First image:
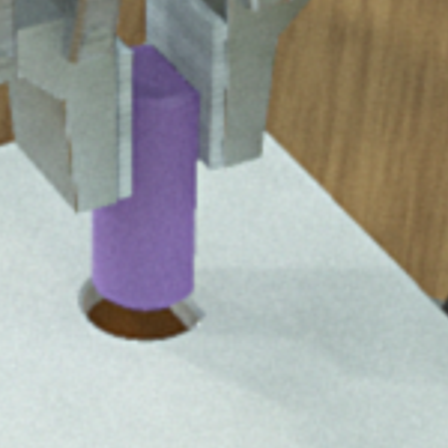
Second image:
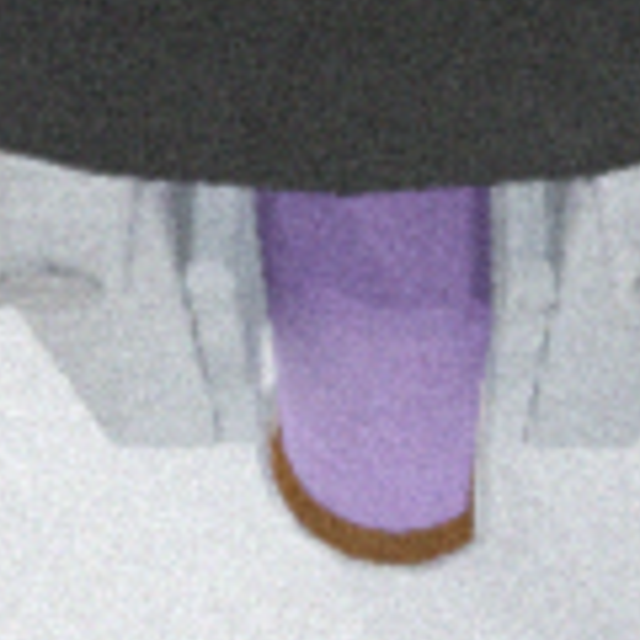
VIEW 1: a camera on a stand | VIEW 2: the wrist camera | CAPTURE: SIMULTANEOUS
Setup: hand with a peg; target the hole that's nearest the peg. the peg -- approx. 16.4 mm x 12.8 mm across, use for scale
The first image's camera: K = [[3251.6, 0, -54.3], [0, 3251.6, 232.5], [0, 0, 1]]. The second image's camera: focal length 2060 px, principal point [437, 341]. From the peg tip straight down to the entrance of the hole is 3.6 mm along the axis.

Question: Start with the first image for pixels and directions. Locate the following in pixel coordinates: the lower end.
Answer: [145, 281]
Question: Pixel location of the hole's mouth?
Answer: [144, 300]
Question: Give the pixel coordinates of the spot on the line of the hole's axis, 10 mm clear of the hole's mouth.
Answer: [144, 247]
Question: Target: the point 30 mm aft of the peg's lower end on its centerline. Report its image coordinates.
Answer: [148, 118]
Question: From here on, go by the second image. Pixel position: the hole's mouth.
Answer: [395, 438]
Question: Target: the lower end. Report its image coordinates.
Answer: [397, 423]
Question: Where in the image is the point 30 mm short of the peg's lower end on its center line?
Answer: [403, 252]
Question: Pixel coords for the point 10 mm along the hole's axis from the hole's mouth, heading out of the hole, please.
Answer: [396, 391]
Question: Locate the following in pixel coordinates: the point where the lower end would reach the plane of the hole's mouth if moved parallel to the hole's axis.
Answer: [397, 439]
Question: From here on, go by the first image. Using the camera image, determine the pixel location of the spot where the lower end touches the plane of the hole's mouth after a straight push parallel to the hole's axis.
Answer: [144, 300]
